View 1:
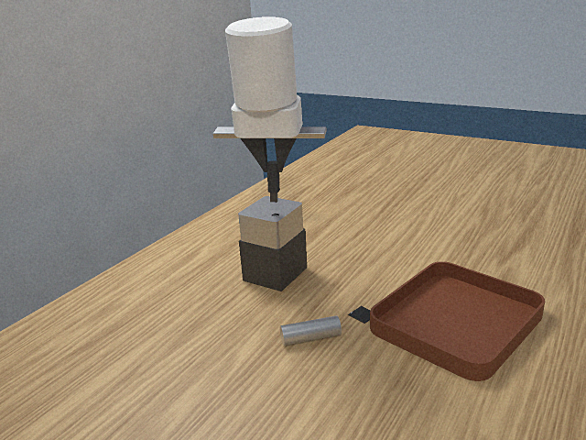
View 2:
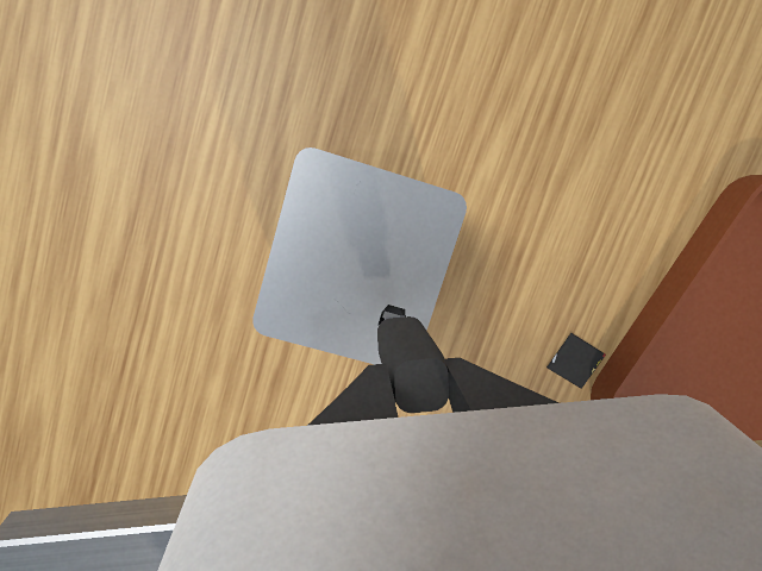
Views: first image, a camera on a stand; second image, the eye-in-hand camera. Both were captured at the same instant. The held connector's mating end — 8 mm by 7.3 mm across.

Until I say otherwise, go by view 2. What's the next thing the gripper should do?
Twist the held connector 20° clockwise, as seen from its rear end. Shift the held connector 1.5 mm away from the camera. Then guide it straight in.

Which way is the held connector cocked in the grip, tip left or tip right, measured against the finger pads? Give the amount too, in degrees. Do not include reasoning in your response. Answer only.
1° left
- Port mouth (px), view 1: (275, 214)
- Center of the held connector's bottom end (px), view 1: (274, 201)
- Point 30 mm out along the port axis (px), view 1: (274, 190)
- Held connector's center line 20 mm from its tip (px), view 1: (273, 184)
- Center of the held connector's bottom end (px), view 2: (395, 328)
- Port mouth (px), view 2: (393, 317)
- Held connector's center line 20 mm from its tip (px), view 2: (404, 349)
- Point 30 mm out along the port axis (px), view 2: (403, 348)
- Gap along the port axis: 16.3 mm
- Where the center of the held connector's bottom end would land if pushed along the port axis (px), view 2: (390, 313)
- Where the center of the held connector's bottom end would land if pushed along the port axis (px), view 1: (275, 214)
